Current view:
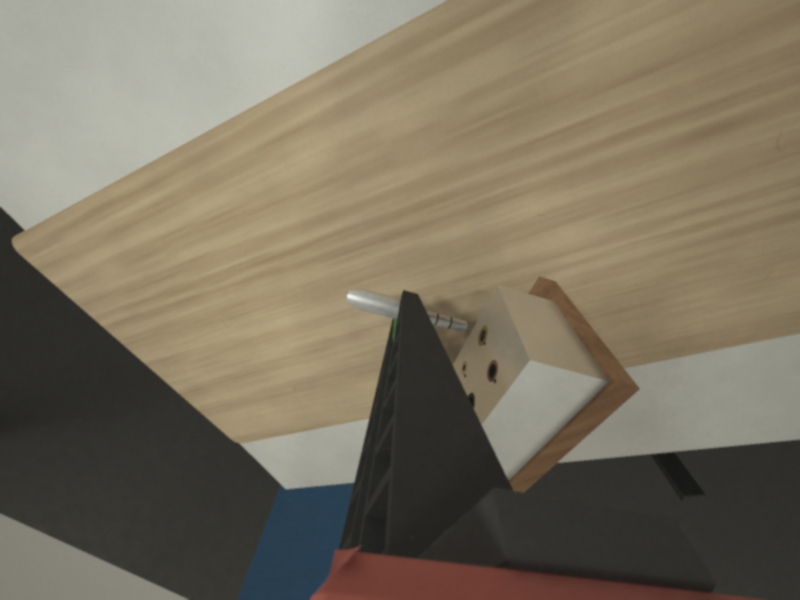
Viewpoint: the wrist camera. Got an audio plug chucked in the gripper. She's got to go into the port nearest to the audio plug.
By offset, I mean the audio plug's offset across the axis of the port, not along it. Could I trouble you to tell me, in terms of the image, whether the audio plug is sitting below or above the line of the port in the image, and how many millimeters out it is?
Above, 1.9 mm
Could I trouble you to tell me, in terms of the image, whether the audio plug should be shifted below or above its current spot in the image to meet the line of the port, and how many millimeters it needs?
Below, 1.9 mm
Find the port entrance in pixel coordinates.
(482,335)
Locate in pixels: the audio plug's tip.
(465,327)
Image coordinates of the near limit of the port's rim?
(485,336)
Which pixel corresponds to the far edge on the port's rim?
(480,334)
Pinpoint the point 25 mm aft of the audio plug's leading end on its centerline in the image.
(421,315)
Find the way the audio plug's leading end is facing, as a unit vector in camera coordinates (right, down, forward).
[0.95, 0.26, 0.15]
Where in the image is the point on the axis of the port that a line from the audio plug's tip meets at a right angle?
(465,330)
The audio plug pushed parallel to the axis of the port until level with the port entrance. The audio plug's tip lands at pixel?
(482,331)
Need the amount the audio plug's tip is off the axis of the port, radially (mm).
2.5
